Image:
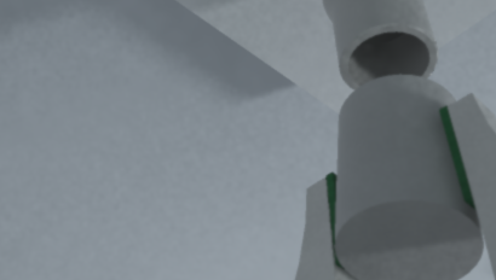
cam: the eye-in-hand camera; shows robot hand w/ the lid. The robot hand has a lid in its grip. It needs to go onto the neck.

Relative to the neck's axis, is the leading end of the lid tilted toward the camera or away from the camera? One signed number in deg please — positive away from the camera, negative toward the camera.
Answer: 7
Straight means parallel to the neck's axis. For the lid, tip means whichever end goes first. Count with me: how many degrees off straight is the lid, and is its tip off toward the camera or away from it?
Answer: 7 degrees, away from the camera.
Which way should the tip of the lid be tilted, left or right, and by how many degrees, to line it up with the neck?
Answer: Left, 5 degrees
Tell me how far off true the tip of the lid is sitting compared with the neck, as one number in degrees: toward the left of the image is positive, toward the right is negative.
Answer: -5°
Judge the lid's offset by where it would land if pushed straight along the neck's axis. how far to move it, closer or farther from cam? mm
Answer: closer, 4.8 mm
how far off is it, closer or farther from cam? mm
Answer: farther, 4.8 mm
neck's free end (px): (388, 63)
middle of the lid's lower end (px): (398, 121)
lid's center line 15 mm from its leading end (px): (402, 180)
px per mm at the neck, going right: 5.4
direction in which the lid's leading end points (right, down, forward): [0.10, -0.66, 0.75]
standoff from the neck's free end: 10.6 mm
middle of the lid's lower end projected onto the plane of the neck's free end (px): (390, 81)
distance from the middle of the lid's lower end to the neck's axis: 4.9 mm
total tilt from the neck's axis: 9°
